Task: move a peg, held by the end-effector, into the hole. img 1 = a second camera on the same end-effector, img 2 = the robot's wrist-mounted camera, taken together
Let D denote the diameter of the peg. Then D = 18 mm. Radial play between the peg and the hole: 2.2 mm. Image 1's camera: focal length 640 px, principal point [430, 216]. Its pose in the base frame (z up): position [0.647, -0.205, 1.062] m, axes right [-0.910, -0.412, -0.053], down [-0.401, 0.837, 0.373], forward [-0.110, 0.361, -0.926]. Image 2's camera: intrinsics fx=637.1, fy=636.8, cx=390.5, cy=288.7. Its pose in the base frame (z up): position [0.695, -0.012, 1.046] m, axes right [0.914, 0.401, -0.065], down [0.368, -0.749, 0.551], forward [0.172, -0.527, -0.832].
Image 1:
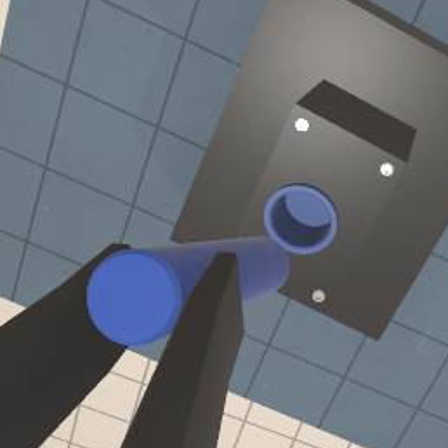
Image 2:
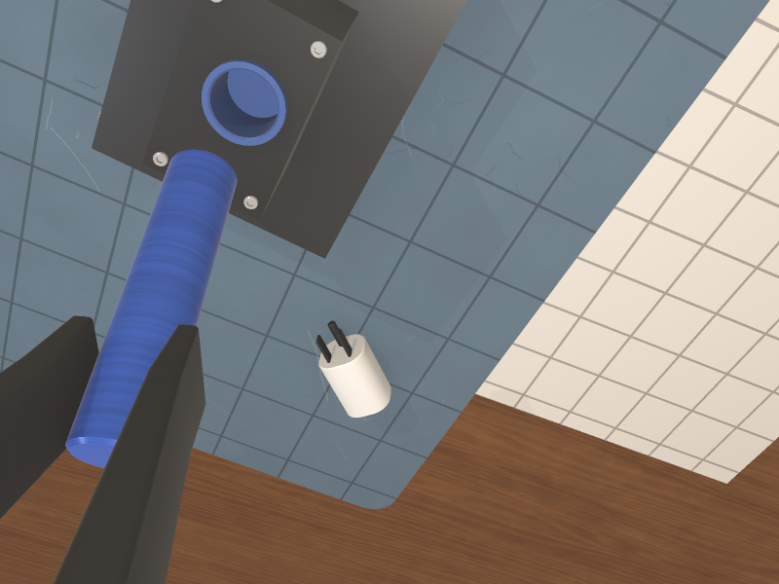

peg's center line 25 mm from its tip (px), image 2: [180, 244]
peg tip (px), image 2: [204, 171]
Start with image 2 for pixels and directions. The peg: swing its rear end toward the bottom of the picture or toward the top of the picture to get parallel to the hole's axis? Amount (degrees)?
22 deg up
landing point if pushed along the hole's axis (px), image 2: [246, 116]
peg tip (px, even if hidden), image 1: [261, 265]
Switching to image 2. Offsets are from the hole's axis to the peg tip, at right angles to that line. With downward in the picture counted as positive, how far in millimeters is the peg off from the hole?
+3.9 mm
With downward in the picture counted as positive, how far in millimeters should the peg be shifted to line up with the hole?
-3.9 mm
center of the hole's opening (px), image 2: [243, 105]
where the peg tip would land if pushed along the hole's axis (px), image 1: [297, 210]
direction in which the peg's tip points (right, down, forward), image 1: [0.04, 0.00, 1.00]
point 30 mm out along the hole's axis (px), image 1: [278, 254]
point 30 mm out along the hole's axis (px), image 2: [216, 137]
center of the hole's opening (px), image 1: [300, 220]
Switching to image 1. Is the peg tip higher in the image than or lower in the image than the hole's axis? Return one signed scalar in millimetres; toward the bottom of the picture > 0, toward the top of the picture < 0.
-3.9
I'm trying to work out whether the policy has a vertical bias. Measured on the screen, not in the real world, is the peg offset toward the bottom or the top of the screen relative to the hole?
Top
